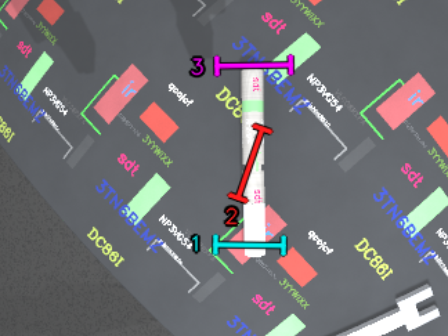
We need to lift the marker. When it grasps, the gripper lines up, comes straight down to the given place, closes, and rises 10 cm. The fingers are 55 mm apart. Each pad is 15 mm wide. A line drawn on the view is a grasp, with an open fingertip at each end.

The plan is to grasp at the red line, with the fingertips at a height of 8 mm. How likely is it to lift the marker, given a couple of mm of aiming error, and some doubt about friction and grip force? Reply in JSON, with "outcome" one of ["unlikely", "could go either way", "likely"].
{"outcome": "unlikely"}
